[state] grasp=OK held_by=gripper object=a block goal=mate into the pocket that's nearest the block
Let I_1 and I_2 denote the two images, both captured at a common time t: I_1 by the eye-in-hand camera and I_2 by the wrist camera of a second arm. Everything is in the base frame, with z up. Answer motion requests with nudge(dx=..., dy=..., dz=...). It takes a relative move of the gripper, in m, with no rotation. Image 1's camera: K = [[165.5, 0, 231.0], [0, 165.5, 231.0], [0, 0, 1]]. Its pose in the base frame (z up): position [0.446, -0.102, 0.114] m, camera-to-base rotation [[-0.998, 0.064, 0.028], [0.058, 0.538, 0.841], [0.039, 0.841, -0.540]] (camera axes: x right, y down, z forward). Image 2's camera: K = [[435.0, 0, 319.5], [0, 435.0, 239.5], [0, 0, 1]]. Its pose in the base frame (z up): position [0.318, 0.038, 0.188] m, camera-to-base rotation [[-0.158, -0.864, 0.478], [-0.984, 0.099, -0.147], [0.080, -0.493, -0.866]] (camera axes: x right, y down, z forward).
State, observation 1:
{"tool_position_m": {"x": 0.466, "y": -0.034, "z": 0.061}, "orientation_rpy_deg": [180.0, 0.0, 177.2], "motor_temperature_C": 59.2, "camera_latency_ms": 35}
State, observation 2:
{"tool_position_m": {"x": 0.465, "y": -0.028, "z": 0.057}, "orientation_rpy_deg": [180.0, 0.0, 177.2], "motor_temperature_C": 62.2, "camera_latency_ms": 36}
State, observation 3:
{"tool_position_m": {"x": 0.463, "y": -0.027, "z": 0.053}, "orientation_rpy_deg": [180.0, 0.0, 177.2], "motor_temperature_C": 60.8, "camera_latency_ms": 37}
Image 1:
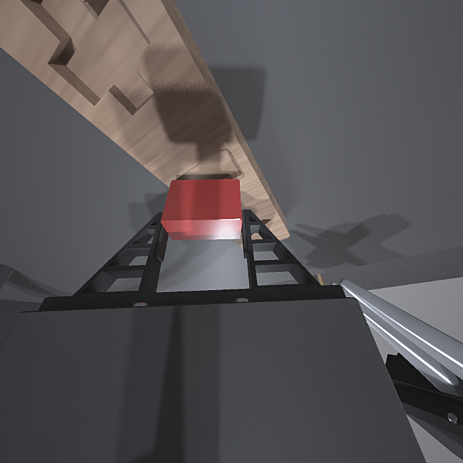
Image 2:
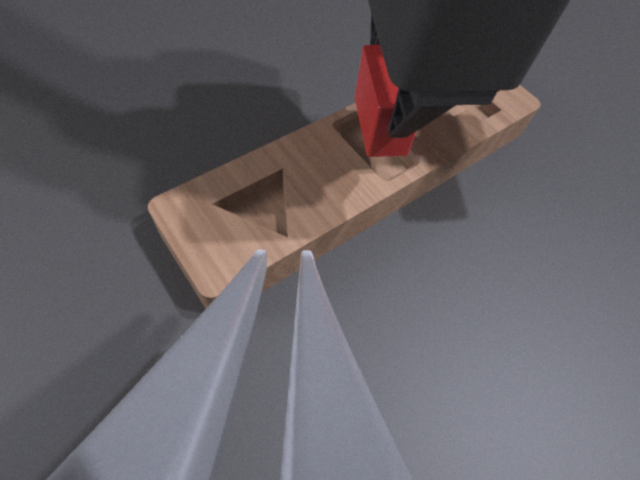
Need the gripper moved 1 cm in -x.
nudge(dx=-0.010, dy=0.000, dz=0.000)

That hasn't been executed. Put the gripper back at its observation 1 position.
nudge(dx=0.003, dy=-0.007, dz=0.008)
